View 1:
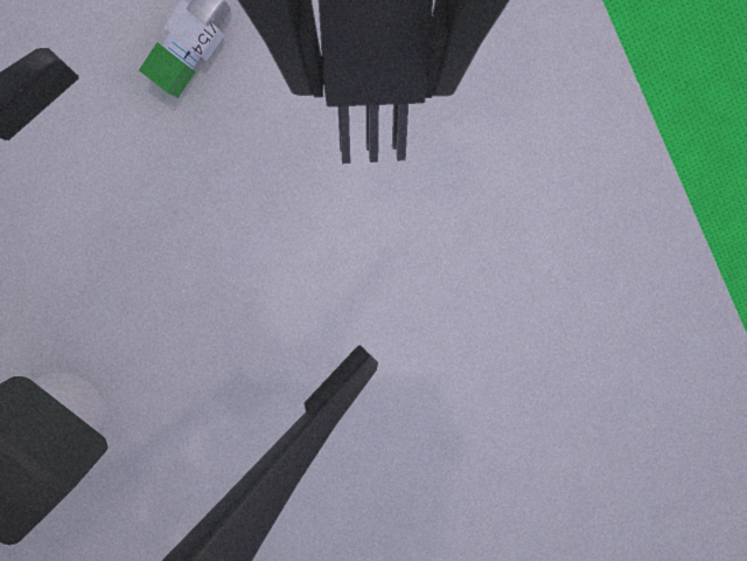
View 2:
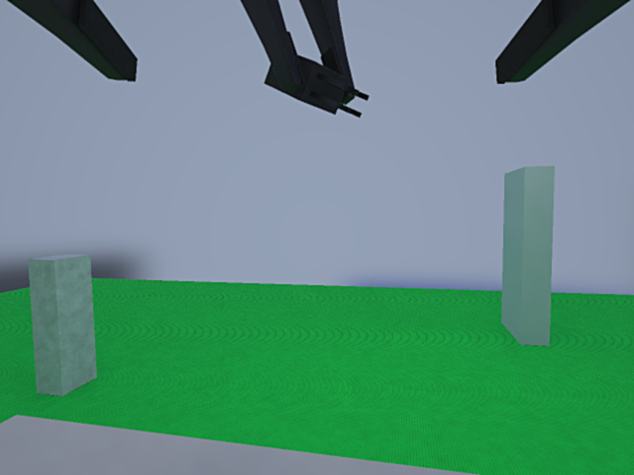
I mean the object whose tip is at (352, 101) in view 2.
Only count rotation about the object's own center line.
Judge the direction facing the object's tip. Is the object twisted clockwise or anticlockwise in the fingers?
Clockwise
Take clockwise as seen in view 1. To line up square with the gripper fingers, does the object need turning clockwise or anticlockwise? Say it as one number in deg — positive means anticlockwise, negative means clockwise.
-7
